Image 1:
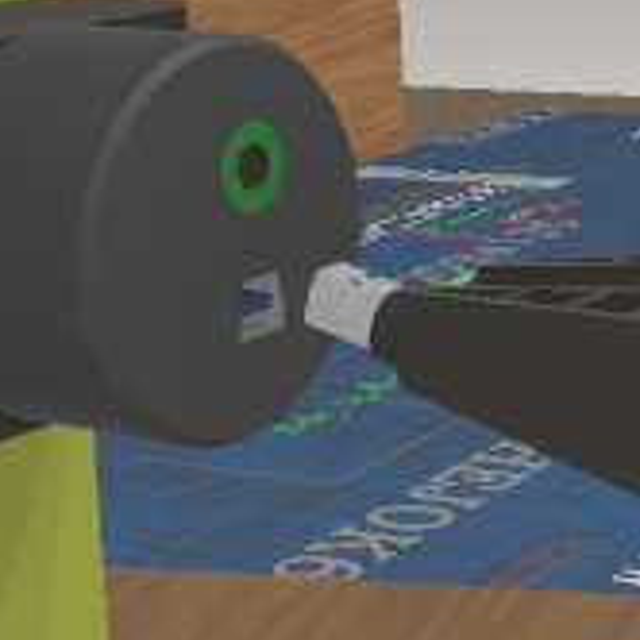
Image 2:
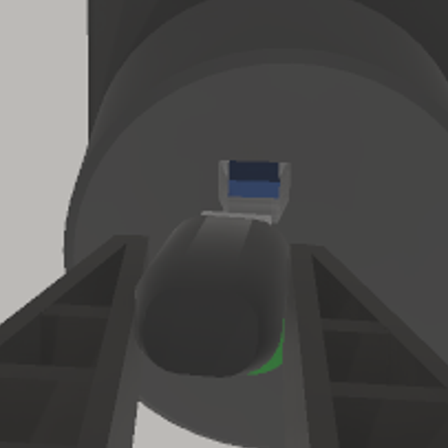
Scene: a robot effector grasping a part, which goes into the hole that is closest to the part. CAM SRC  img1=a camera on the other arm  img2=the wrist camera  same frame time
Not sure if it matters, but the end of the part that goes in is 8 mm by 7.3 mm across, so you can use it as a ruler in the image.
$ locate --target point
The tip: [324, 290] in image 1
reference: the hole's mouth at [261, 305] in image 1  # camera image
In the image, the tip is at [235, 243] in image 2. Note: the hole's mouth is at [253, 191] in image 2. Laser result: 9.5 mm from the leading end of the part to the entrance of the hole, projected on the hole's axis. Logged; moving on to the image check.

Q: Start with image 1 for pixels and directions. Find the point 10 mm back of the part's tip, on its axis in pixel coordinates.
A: [384, 314]
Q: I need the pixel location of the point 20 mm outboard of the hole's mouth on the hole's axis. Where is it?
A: [377, 320]
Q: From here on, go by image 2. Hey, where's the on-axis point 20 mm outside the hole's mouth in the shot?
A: [254, 263]
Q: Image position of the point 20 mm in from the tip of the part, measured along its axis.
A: [222, 278]
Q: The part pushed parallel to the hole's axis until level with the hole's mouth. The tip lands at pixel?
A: [236, 211]
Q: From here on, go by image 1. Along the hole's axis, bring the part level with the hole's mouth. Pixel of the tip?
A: [270, 283]
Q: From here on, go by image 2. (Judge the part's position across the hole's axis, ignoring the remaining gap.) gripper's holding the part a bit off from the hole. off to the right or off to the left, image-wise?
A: to the left
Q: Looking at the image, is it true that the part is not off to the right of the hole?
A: Yes
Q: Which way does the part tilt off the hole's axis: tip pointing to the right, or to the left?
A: Right
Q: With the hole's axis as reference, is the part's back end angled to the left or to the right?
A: Left
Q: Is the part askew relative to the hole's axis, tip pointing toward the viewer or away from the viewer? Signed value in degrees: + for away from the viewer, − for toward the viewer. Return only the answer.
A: 15
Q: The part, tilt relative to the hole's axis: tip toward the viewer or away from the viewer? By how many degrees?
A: 15 degrees away
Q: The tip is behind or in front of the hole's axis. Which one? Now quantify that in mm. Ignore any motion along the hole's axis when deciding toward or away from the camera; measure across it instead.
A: 2.6 mm behind
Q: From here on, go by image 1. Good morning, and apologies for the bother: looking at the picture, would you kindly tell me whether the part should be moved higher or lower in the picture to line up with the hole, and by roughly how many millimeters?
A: Lower, by 3.1 mm
